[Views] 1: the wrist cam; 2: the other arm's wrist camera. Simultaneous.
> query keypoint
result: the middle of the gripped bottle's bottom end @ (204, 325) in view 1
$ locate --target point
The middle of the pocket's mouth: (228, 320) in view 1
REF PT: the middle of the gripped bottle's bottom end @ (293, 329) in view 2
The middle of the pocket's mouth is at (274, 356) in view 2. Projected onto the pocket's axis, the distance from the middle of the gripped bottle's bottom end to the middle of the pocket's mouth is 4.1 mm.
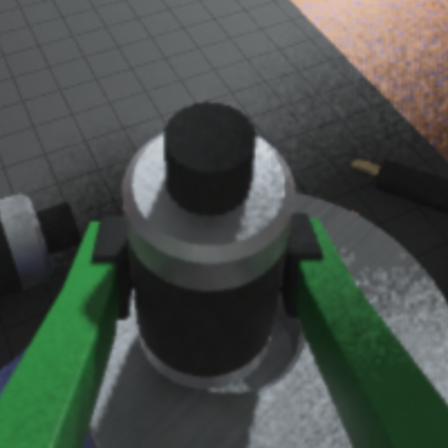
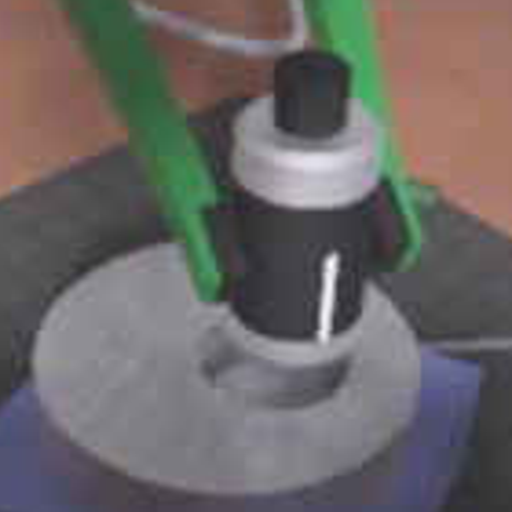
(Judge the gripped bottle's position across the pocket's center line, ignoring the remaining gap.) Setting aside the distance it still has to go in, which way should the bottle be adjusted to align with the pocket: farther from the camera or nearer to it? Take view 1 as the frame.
Farther
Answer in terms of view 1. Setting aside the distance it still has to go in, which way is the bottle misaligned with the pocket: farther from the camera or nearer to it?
Nearer
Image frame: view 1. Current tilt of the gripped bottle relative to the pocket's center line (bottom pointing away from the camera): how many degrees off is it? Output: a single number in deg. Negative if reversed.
2
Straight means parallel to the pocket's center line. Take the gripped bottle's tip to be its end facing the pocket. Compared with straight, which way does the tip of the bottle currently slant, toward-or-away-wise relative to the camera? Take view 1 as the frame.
Away from the camera
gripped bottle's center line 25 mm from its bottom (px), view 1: (206, 268)
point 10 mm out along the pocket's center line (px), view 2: (276, 323)
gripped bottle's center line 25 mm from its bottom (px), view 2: (300, 240)
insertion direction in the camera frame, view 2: [-0.05, 0.72, 0.69]
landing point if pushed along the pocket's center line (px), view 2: (292, 342)
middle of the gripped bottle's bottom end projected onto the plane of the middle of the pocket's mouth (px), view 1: (204, 334)
